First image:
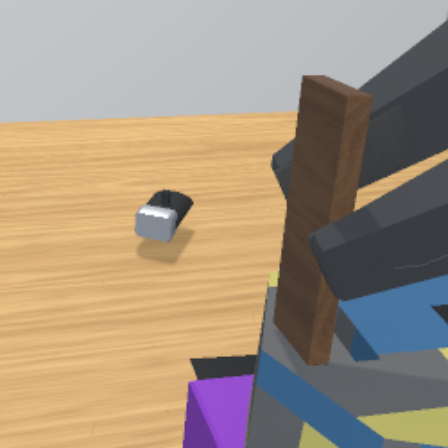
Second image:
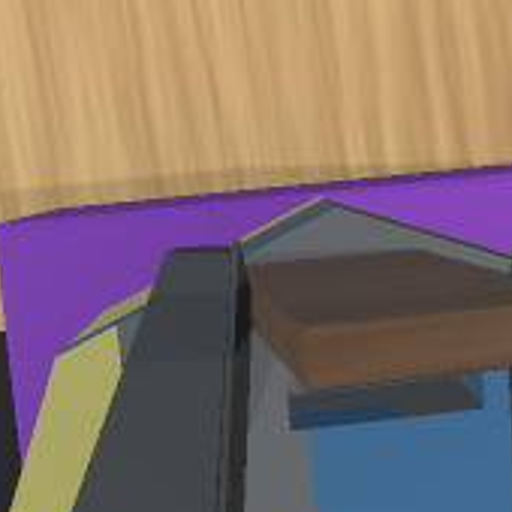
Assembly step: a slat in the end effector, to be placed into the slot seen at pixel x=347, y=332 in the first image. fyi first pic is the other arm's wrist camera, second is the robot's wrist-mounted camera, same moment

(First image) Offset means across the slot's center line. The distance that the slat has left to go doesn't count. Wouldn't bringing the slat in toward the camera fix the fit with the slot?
No
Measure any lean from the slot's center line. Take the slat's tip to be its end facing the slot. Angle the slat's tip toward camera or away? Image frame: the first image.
away
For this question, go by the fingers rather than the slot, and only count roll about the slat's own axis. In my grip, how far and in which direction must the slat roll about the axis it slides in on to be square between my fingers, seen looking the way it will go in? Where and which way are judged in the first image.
4° clockwise
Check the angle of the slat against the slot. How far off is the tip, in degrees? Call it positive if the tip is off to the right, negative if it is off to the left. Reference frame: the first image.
+3°
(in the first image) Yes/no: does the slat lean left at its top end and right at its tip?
yes
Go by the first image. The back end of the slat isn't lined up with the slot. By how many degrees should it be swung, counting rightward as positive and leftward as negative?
+3°
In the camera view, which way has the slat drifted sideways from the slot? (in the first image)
To the left
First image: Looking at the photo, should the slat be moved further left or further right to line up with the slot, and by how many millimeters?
Further right, 9.6 mm
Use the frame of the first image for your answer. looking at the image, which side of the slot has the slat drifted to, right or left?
left
